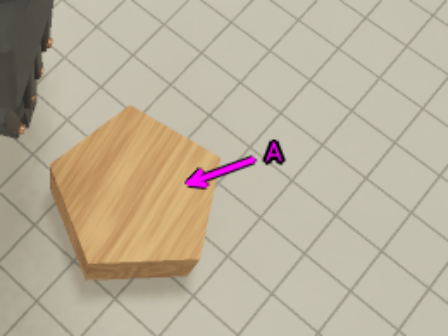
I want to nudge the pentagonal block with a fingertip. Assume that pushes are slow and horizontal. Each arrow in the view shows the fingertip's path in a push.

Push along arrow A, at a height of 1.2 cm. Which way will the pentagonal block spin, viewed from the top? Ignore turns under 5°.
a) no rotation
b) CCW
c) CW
a
